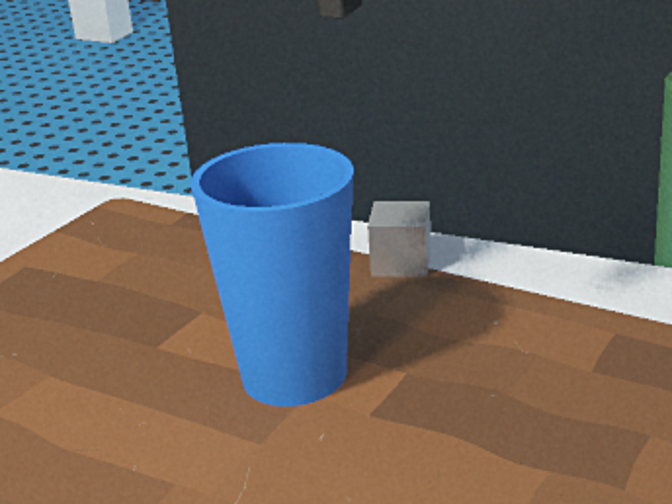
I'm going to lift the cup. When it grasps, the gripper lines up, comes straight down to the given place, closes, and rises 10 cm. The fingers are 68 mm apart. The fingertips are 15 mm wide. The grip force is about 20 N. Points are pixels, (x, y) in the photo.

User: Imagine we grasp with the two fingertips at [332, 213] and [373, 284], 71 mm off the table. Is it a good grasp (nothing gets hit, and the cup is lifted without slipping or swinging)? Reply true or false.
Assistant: false
